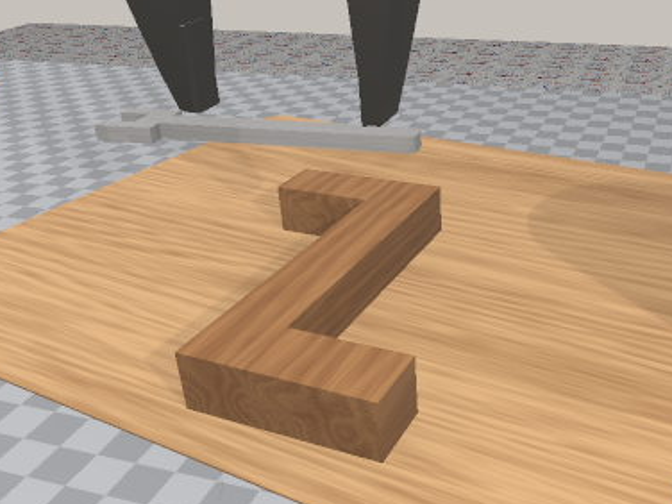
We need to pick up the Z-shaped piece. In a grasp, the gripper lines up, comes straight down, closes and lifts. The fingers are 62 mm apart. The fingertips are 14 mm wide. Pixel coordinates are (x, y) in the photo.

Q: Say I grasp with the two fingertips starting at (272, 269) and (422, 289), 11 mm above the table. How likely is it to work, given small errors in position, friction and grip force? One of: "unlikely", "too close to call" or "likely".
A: likely
